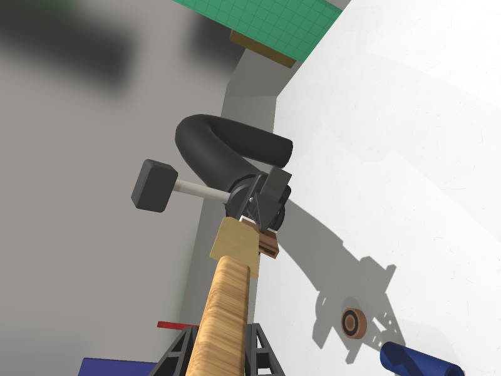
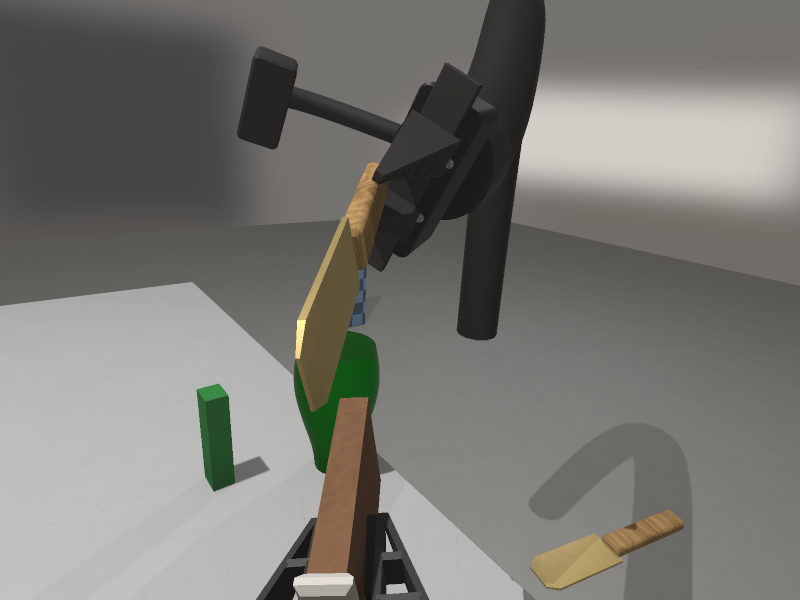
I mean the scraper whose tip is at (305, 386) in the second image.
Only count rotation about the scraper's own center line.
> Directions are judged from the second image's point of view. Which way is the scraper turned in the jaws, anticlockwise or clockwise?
anticlockwise
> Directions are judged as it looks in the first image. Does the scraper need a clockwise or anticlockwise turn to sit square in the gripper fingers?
anticlockwise
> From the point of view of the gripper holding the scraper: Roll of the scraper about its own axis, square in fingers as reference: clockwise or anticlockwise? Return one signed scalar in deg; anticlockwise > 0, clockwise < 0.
-31
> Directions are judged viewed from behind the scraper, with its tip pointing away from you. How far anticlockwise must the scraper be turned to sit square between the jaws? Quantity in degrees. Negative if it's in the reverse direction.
31
